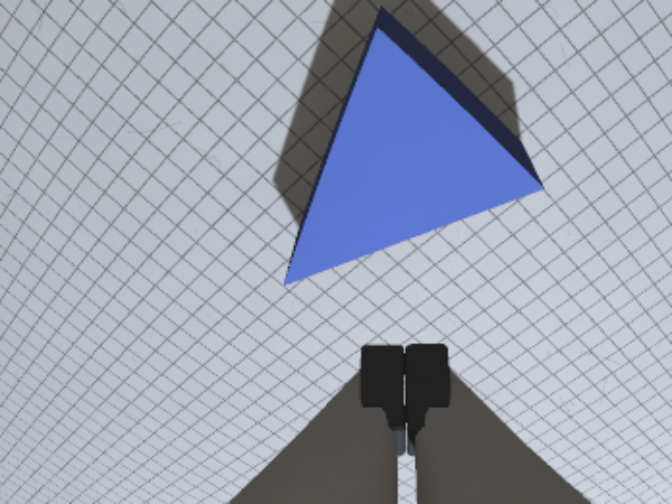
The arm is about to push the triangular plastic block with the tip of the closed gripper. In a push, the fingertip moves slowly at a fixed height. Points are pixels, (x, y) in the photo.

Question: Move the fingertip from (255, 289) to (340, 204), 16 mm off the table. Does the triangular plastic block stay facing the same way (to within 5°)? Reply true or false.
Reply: true
